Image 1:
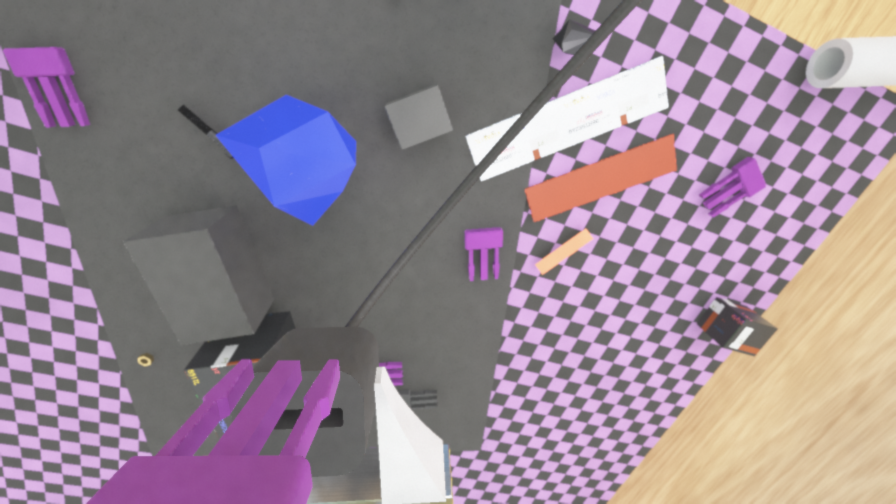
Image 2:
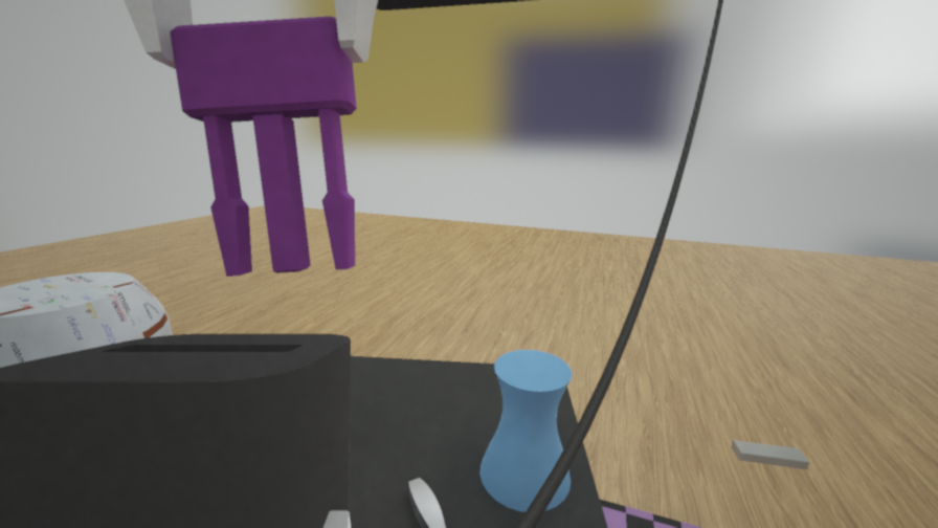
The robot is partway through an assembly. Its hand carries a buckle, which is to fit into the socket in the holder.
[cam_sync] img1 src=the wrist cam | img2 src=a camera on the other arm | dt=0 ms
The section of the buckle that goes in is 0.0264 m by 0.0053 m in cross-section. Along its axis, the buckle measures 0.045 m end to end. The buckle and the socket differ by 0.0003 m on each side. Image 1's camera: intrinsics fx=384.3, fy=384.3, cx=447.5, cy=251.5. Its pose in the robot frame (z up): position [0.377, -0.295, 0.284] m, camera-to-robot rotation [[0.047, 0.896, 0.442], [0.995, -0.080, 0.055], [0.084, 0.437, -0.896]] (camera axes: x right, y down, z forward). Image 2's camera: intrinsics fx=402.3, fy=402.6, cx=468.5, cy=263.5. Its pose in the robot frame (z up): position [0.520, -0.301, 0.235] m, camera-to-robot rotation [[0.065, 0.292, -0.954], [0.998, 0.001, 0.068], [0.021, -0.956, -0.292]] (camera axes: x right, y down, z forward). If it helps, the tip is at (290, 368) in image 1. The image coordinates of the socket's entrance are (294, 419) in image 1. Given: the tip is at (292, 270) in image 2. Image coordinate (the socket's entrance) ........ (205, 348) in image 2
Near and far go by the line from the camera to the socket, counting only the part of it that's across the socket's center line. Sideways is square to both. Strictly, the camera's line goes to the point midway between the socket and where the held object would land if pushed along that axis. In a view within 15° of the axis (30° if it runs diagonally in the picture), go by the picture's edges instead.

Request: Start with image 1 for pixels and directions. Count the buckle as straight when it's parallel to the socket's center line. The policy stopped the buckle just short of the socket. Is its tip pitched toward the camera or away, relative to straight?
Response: Its tip is pitched toward the camera.
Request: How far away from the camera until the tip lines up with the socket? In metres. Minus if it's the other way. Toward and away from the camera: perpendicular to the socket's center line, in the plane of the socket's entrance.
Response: 0.0189
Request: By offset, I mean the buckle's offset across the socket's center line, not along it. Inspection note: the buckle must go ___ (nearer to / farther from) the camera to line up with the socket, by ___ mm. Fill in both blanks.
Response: Farther from, 18.9 mm
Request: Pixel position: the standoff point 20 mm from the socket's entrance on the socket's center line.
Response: (265, 468)
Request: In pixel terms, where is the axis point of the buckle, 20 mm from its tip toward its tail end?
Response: (251, 429)
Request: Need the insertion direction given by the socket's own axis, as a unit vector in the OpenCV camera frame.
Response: [-0.07, -0.14, 0.99]
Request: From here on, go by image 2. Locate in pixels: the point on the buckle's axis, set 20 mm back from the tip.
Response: (279, 167)
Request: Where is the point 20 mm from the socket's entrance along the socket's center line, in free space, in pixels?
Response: (207, 213)
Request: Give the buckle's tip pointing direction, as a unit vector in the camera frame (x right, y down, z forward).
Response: [0.06, 0.99, 0.14]
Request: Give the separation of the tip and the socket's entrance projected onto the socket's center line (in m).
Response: 0.0115
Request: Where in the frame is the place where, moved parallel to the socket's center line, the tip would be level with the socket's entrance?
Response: (292, 328)
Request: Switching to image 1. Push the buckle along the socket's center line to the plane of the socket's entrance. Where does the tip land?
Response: (305, 350)
